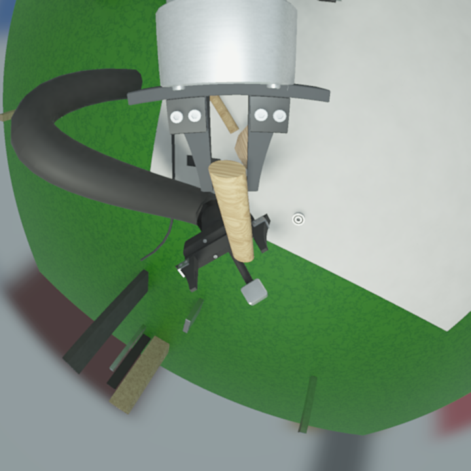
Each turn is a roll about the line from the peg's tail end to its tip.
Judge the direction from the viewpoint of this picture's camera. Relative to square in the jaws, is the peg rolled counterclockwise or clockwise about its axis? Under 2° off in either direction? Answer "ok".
clockwise

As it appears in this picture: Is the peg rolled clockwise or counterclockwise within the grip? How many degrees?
18.1° clockwise

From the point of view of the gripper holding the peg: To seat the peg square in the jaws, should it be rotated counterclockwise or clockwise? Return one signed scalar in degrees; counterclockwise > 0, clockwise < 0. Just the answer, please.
18.1
